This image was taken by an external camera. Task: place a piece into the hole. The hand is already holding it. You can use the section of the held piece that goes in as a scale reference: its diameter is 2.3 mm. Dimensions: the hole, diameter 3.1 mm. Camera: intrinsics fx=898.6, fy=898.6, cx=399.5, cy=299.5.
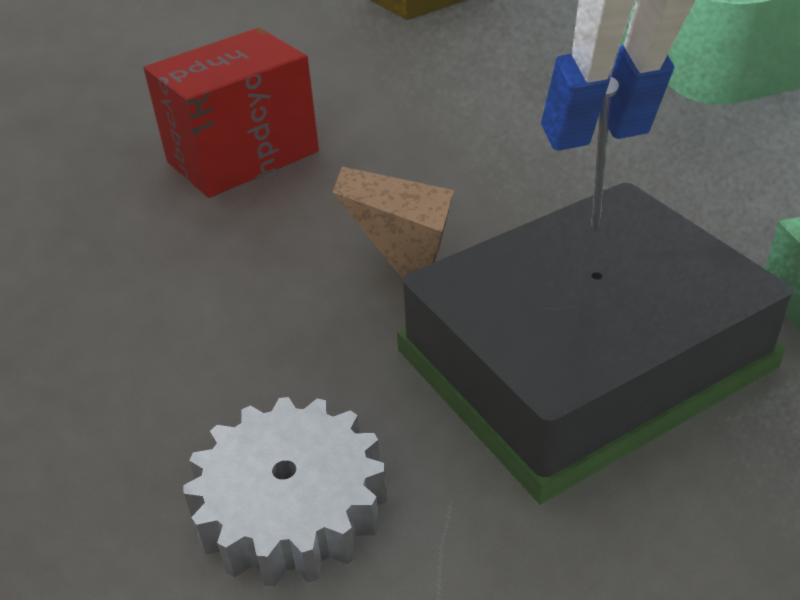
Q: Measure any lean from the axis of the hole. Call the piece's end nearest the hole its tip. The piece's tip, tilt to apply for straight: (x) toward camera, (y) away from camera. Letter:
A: x

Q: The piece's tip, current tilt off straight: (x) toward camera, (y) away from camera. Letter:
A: y

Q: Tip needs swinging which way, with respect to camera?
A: Toward the camera.

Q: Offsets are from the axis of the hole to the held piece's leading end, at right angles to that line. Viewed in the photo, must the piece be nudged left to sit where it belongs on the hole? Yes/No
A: No

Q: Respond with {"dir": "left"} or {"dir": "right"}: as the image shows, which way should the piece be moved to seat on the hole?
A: {"dir": "right"}

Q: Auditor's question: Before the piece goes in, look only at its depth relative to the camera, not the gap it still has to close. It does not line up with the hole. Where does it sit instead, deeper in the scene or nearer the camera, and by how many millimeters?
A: Deeper in the scene, 3 mm
